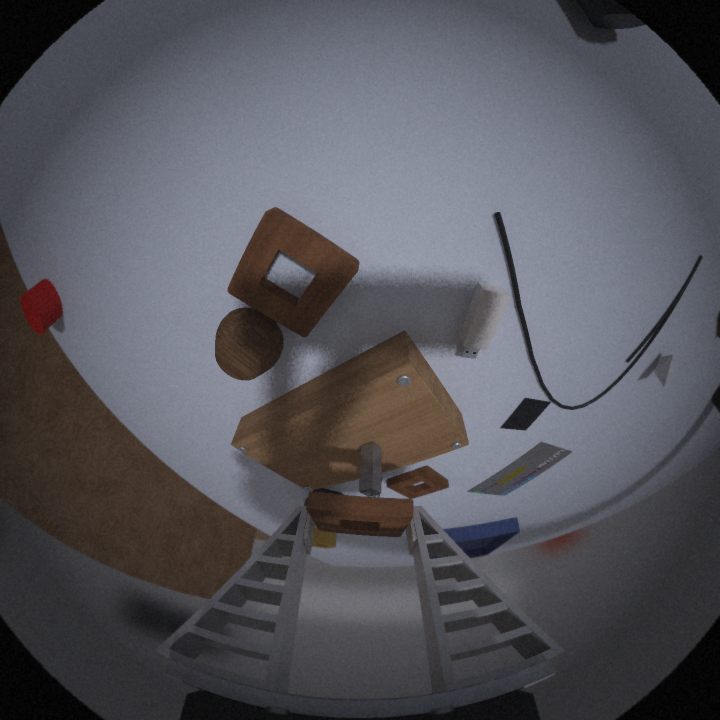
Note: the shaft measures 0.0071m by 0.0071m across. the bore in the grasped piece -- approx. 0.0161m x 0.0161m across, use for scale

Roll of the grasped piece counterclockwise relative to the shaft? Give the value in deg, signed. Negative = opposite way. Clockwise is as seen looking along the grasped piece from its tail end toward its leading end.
-36
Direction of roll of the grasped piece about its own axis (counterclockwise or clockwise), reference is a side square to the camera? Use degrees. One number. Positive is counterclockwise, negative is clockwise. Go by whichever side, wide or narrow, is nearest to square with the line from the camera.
1
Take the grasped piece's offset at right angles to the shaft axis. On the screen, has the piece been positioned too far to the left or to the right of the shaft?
It has been positioned too far to the left.
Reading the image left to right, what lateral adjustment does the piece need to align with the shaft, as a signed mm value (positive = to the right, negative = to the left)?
+3.6 mm
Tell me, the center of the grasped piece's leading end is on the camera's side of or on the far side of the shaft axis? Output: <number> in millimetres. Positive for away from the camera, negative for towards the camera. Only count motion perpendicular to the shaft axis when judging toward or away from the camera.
-4.9
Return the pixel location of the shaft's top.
(369, 493)
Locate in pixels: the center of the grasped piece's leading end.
(360, 510)
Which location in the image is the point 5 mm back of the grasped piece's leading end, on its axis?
(359, 522)
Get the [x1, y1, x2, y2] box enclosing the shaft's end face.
[361, 490, 378, 497]
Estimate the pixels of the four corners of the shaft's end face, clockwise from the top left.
(361, 493), (371, 490), (378, 494), (368, 497)
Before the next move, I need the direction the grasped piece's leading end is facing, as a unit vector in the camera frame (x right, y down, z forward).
[0.09, -0.66, 0.74]
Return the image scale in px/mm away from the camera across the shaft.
0.8
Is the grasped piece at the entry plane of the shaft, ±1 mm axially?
No
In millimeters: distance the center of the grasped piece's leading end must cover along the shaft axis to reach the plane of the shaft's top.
9.9 mm
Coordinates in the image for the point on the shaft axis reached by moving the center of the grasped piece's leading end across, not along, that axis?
(369, 514)
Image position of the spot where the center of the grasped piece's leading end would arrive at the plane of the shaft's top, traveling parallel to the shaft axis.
(361, 489)
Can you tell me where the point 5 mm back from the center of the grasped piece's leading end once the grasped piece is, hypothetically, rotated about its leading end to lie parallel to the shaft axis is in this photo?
(360, 522)
